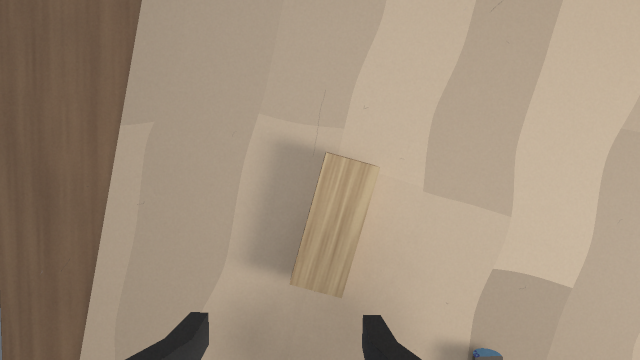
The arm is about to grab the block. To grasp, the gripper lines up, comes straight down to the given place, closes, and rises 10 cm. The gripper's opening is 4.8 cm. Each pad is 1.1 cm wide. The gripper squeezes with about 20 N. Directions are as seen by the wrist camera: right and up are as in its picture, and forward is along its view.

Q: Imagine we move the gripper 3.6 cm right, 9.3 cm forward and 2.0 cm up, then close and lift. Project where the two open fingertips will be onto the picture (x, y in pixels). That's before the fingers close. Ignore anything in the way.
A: (321, 227) and (409, 229)

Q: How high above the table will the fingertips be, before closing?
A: 0.9 cm

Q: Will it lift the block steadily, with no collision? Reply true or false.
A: false

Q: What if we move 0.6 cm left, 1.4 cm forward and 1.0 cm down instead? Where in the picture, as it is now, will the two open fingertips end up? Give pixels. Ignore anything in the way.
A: (201, 342) and (339, 344)

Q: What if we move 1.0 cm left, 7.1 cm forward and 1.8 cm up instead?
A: (229, 238) and (326, 240)

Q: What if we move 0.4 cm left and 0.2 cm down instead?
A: (197, 335) and (350, 338)

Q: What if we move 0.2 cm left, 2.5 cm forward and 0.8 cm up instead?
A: (222, 281) and (349, 283)

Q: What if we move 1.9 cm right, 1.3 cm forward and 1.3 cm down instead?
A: (275, 353) and (414, 355)

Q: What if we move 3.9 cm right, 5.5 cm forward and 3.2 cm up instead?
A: (330, 211) and (435, 213)

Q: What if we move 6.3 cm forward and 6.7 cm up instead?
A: (246, 137) and (348, 139)
